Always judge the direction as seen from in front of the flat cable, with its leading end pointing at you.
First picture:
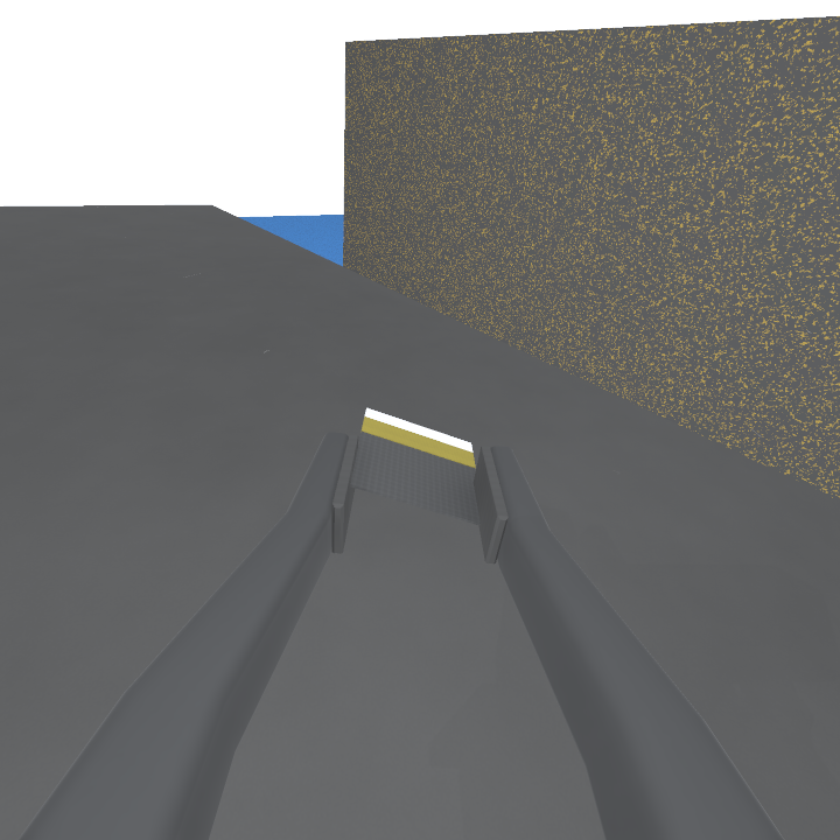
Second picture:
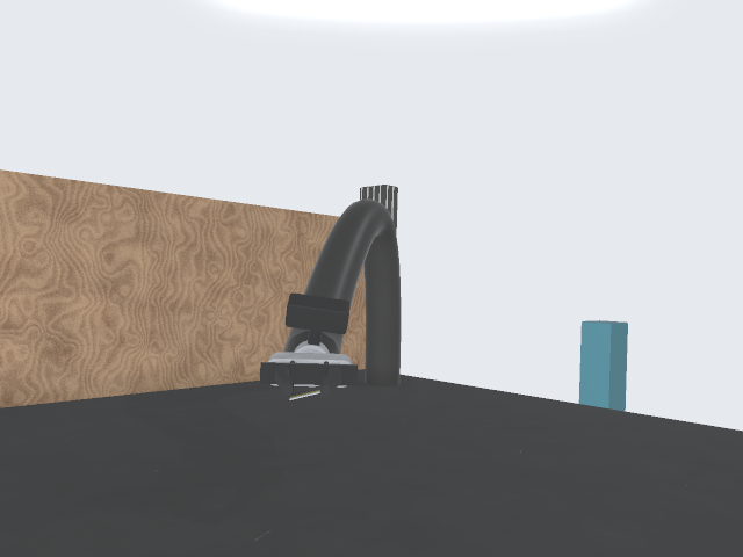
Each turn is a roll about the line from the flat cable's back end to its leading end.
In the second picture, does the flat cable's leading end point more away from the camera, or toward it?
Toward
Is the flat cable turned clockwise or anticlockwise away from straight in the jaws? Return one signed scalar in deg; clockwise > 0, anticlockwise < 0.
-15
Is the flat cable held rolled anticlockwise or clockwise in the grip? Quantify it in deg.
Anticlockwise, 15 degrees
